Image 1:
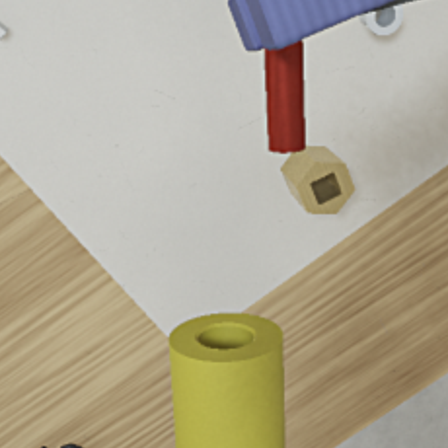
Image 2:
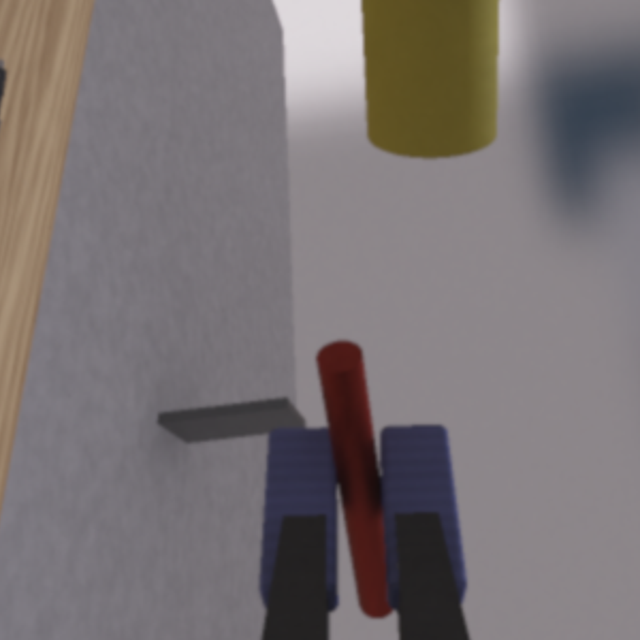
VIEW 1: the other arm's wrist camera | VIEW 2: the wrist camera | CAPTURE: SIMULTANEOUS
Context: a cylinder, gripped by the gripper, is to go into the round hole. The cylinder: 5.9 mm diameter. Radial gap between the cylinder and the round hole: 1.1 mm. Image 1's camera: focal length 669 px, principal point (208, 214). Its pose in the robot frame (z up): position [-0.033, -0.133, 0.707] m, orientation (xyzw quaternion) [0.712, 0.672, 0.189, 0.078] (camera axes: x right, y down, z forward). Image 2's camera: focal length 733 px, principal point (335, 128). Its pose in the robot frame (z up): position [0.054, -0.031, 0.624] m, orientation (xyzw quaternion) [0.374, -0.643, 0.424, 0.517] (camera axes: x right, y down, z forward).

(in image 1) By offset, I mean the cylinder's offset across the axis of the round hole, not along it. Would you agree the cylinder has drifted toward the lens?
No
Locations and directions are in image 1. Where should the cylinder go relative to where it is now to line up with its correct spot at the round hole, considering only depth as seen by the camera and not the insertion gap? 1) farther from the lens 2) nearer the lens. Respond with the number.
2
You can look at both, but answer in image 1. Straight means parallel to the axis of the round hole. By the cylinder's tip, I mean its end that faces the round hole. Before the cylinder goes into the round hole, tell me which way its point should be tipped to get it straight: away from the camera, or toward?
Toward
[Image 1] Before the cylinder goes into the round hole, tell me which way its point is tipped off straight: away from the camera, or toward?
Away
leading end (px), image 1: (286, 148)
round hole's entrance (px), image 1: (225, 335)
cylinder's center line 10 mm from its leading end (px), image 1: (284, 84)
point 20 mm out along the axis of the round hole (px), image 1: (219, 200)
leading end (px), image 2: (339, 355)
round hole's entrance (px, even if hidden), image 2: (431, 132)
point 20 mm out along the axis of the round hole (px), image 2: (433, 267)
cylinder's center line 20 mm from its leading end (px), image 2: (357, 473)
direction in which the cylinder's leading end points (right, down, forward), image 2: [-0.13, -0.91, -0.39]
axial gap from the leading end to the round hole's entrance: 24.2 mm
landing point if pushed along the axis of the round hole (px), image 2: (326, 179)
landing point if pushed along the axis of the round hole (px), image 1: (289, 294)
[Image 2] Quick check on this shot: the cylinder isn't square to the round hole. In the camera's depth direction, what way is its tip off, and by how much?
Toward the camera, 2.1°
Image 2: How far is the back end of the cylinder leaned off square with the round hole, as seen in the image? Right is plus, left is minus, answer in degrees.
3.8°
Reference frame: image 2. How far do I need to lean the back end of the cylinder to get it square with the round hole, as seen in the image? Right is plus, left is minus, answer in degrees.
-3.8°
